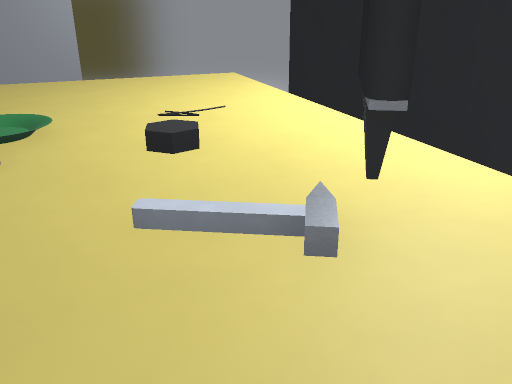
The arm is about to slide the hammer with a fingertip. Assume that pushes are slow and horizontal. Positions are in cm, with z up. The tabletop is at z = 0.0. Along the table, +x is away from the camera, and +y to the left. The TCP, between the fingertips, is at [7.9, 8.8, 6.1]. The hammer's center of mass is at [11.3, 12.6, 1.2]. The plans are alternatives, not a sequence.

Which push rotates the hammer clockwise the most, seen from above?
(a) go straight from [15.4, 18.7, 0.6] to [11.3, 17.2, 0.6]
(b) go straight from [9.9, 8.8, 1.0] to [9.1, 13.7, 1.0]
(b)

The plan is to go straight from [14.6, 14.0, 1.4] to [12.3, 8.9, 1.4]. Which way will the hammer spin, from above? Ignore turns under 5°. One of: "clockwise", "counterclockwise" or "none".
clockwise

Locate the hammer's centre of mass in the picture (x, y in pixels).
[310, 219]

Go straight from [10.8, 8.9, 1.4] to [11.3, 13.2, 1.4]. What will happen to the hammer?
It slides along with almost no turn.

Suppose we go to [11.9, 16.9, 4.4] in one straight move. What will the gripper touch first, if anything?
Nothing

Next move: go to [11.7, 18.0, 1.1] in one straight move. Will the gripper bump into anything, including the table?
Yes
